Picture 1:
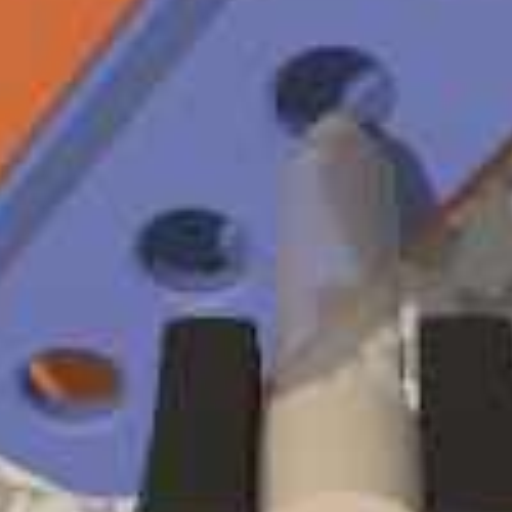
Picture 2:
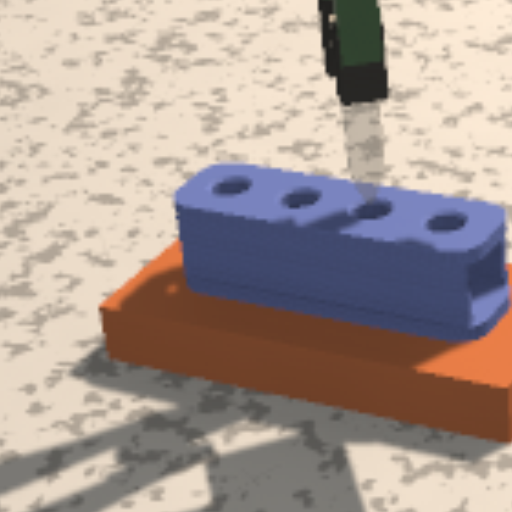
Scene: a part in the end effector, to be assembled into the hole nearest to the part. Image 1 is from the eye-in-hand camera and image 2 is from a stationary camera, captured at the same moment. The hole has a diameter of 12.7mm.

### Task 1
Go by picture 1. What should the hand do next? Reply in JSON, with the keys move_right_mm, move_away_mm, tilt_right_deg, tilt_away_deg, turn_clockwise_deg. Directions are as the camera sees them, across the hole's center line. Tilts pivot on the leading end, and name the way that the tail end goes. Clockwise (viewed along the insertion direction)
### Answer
{"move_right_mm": -0.2, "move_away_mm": 0.0, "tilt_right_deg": 0, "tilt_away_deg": 0, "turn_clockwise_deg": 0}
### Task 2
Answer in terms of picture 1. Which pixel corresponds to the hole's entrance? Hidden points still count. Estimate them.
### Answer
[333, 106]
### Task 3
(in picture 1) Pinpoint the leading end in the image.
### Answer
[336, 121]
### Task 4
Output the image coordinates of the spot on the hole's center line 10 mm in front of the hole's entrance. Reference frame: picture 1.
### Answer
[334, 159]
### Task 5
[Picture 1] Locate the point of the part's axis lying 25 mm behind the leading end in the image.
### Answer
[338, 266]
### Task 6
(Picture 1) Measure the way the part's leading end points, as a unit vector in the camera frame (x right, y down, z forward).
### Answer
[-0.02, -0.68, 0.73]
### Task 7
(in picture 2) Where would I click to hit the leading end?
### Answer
[369, 201]
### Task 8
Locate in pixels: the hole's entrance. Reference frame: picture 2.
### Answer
[370, 208]
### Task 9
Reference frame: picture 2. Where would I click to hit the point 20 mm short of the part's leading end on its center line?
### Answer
[364, 143]
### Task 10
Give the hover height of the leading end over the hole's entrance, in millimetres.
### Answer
3
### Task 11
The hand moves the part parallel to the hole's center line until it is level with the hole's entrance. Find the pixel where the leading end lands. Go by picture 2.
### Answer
[370, 209]
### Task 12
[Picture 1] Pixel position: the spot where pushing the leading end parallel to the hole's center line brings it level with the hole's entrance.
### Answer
[336, 106]
